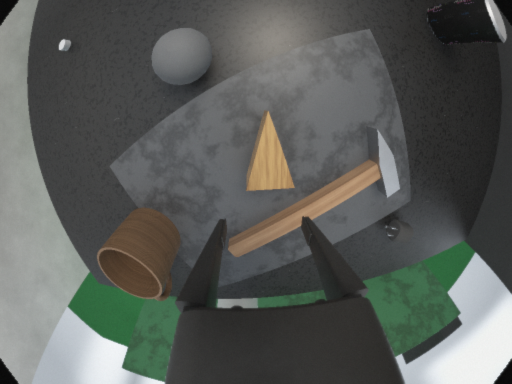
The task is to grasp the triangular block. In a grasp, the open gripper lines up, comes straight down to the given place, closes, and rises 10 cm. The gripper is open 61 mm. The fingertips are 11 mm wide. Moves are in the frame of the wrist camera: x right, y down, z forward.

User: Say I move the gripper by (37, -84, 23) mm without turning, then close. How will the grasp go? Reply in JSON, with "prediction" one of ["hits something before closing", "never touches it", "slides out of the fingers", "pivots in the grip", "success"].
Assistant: {"prediction": "hits something before closing"}

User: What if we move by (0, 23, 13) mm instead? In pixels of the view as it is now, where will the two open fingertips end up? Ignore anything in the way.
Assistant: (229, 246) and (297, 244)

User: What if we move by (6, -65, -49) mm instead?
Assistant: (225, 121) and (329, 123)

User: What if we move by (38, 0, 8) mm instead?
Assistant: (272, 222) and (338, 219)

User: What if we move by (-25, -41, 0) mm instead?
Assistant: (196, 173) and (271, 171)

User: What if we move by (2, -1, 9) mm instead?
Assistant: (230, 220) and (301, 218)

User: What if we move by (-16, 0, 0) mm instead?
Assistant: (206, 223) and (281, 222)

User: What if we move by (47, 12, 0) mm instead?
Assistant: (284, 239) and (350, 233)

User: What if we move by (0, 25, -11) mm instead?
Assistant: (225, 257) and (303, 254)
